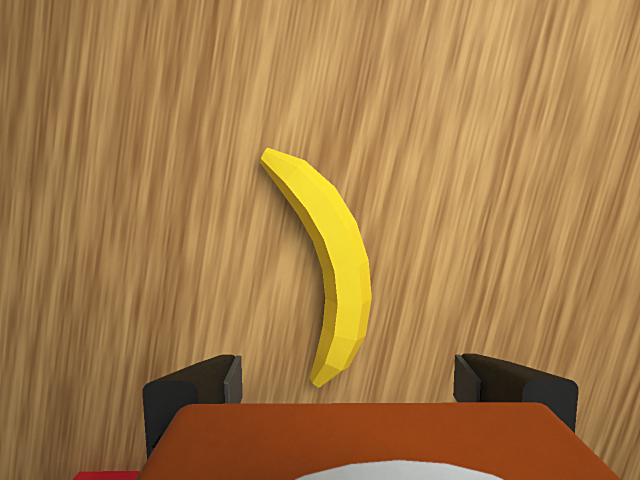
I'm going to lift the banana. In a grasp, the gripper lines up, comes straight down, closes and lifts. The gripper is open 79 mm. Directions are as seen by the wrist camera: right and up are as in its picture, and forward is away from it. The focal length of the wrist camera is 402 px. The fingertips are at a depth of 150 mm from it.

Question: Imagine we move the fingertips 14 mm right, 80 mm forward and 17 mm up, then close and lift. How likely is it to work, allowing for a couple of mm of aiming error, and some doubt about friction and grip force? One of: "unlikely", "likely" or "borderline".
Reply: borderline

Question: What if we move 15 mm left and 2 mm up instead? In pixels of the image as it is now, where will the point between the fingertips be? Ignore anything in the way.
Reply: (308, 369)

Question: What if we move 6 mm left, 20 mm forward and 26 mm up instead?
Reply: (331, 297)

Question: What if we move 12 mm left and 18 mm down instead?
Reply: (314, 424)
